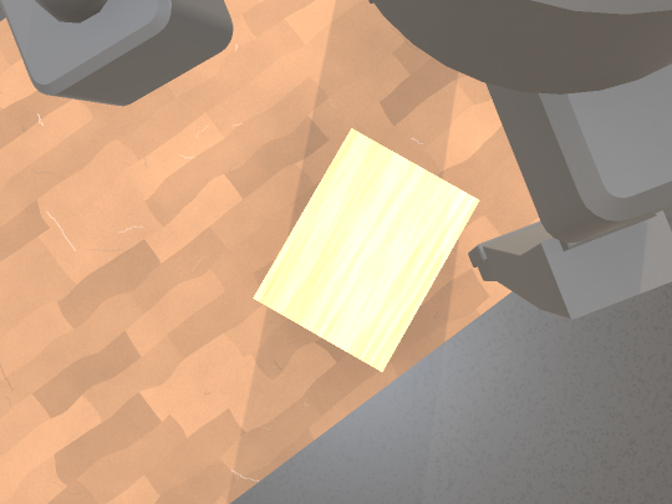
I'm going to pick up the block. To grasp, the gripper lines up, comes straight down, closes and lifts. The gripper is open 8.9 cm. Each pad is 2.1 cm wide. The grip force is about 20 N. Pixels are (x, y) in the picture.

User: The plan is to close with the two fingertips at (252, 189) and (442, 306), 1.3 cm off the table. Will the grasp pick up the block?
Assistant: Yes.
